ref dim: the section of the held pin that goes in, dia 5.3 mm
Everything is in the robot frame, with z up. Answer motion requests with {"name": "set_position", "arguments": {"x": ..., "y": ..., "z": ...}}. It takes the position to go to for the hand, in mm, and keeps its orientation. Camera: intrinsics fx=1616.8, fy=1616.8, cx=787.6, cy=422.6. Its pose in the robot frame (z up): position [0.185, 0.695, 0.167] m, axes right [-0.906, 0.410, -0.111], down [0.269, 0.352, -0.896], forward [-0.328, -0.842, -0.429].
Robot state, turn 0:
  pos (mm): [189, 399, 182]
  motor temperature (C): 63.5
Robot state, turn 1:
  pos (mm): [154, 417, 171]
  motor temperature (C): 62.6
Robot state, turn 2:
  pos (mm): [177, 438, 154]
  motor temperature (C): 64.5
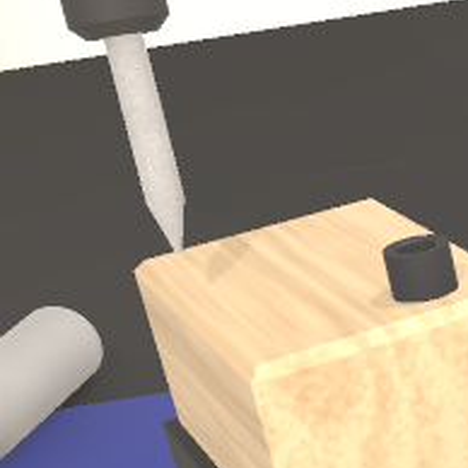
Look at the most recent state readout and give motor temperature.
64.5 C

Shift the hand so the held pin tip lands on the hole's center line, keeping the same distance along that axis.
{"name": "set_position", "arguments": {"x": 146, "y": 458, "z": 154}}
